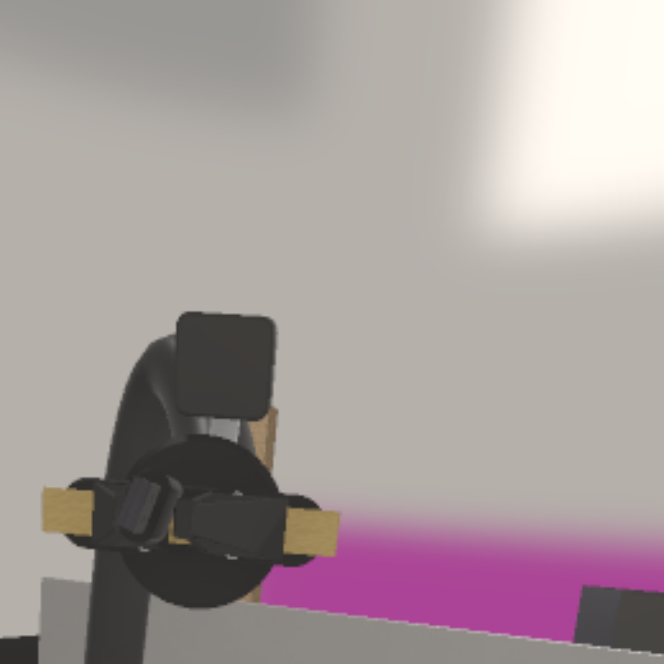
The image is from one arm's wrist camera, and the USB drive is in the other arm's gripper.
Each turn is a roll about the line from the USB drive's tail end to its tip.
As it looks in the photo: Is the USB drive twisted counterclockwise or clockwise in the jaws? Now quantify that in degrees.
clockwise, 18.2°
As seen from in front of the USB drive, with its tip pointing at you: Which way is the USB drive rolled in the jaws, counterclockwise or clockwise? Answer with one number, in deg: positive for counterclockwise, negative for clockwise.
-18.2
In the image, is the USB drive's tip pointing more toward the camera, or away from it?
toward
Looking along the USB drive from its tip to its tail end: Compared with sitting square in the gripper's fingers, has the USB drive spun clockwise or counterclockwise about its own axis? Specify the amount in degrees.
clockwise, 18.2°
